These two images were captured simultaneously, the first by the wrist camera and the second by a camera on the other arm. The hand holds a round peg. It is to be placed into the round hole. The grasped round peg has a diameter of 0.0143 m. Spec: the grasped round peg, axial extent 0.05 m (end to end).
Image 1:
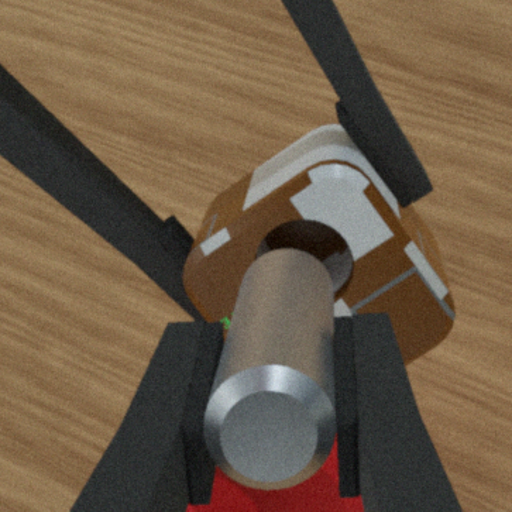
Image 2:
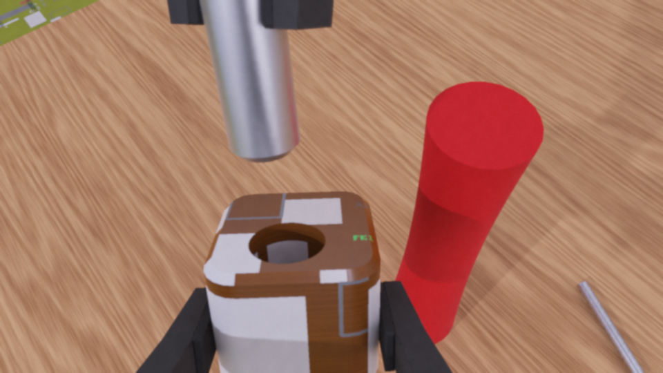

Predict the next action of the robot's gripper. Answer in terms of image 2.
Tilt the round peg's rear end 4° to the right and 3° away from the viewer, pivoting on its leading end. Move the round peg 2.8 mm to the right and 5.7 mm away from the viewer. Then push it straight in.
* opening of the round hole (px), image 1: (304, 266)
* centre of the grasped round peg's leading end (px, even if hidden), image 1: (287, 289)
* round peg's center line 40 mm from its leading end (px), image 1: (273, 397)
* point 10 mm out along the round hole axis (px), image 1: (302, 288)
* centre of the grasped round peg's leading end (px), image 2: (266, 151)
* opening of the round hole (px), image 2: (287, 241)
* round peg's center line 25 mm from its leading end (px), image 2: (246, 23)
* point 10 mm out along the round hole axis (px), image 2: (284, 204)
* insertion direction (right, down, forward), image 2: [0.03, 0.90, 0.43]
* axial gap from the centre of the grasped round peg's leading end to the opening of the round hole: 25.4 mm
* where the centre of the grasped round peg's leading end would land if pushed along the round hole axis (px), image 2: (275, 256)
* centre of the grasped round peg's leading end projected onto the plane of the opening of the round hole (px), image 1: (294, 234)
